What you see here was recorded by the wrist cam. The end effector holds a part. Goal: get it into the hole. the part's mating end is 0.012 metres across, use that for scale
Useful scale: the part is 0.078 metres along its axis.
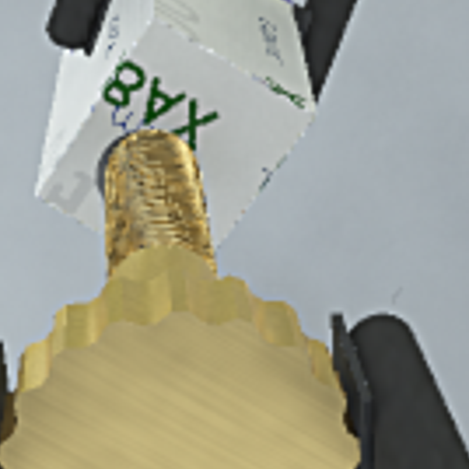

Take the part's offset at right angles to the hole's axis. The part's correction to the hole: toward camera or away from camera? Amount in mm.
Away from camera, 1 mm.

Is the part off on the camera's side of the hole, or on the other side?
the camera's side

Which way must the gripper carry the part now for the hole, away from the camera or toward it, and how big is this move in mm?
Away from the camera, 1 mm.

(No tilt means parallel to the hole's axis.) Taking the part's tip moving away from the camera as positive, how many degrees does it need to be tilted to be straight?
-6°

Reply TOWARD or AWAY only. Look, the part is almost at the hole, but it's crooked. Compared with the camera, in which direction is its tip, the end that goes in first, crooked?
AWAY

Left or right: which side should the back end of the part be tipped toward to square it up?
Left

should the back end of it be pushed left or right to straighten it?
left

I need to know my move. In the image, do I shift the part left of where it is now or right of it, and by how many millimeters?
Left of it, 1 mm

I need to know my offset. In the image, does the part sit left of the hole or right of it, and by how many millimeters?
Right of it, 1 mm
